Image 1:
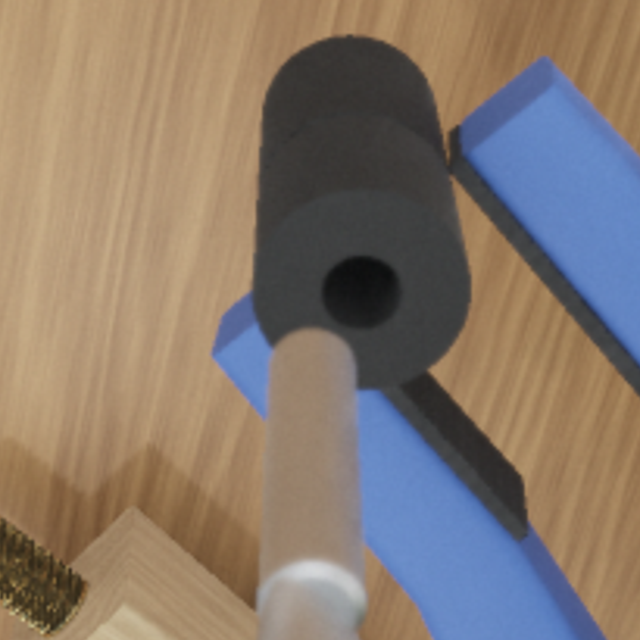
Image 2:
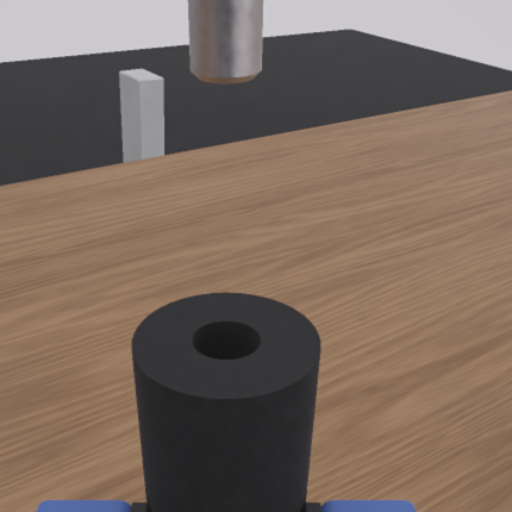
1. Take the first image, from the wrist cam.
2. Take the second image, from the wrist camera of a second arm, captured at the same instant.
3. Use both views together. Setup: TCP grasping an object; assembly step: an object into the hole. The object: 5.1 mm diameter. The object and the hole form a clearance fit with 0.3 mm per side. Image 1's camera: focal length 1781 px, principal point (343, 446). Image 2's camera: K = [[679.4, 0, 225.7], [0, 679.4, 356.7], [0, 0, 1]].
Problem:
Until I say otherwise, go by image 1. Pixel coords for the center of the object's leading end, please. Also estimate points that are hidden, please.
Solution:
(311, 364)

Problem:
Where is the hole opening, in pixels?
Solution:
(361, 293)

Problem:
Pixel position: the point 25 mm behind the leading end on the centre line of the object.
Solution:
(312, 604)

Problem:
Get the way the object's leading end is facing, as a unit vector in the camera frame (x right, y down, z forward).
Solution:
[-0.02, -0.49, 0.87]

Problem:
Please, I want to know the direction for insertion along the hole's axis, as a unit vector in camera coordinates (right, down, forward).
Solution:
[-0.02, -0.49, 0.87]

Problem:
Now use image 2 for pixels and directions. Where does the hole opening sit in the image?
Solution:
(226, 339)

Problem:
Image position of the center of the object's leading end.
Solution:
(226, 76)

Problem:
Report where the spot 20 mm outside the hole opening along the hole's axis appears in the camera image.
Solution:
(226, 83)

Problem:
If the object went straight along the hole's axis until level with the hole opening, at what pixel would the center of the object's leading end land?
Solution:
(226, 305)

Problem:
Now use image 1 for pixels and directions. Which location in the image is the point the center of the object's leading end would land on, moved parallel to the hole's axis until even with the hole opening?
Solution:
(310, 238)

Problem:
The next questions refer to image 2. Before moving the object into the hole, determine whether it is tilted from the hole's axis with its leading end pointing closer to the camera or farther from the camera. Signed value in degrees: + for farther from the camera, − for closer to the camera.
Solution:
0

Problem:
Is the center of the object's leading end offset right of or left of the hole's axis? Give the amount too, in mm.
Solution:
0 mm

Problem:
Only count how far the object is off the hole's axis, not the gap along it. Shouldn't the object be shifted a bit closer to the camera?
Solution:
Yes

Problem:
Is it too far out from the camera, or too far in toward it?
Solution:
Too far out from the camera, 5 mm.
